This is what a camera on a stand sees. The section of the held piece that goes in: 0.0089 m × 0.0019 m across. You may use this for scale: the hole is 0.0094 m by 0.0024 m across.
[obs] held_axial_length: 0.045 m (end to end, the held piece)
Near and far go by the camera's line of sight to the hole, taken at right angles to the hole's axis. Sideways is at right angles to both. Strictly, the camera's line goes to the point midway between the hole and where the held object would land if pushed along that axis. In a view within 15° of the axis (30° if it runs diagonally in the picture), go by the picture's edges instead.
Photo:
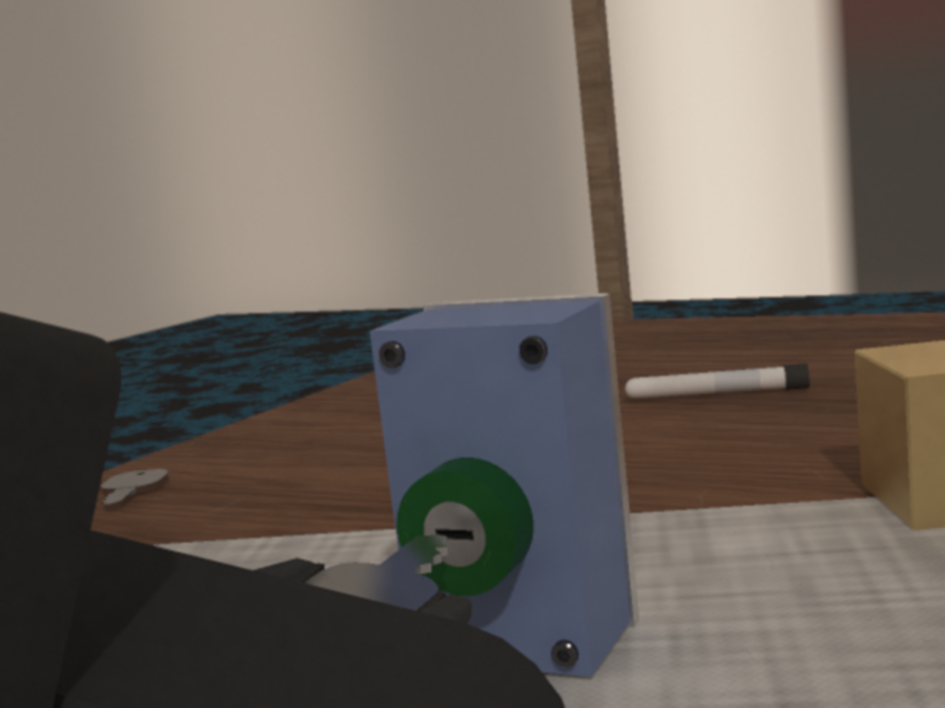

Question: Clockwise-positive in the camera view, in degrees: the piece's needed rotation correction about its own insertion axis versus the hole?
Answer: -9.4°

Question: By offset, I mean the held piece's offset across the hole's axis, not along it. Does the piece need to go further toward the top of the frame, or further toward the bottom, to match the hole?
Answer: Further toward the bottom

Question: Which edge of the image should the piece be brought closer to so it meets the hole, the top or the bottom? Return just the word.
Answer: bottom

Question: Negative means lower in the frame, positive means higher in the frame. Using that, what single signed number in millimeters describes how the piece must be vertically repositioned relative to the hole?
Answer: -0.9 mm
